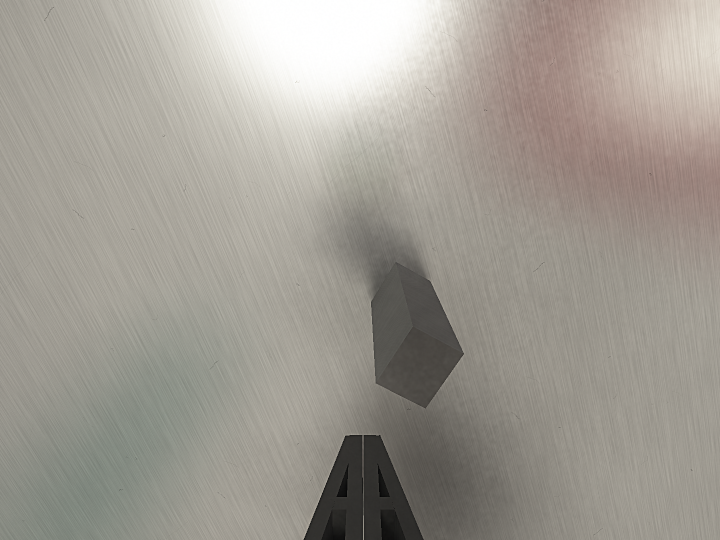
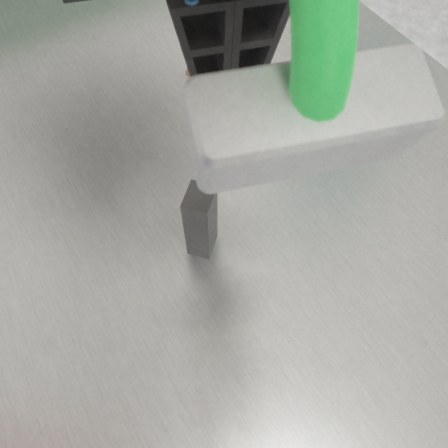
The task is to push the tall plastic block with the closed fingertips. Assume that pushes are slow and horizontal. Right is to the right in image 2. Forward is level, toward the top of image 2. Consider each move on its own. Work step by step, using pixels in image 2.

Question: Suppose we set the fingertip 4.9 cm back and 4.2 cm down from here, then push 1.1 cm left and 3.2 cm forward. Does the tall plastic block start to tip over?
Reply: Center of mass: (201, 222)
Path: (220, 250) to (205, 209)
The push is 5.8 cm up, and the edge of the base is 1.4 cm past the center of mass.
Tipping takes table friction over about 0.2, and most tables have more.
Answer: Yes.

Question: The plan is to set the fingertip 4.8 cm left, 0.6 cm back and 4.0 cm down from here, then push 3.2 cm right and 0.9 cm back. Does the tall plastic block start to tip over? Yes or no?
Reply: Center of mass: (201, 222)
Path: (152, 192) to (198, 204)
The push is 6.1 cm up, and the edge of the base is 0.9 cm past the center of mass.
Tipping takes table friction over about 0.1, and most tables have more.
Answer: Yes
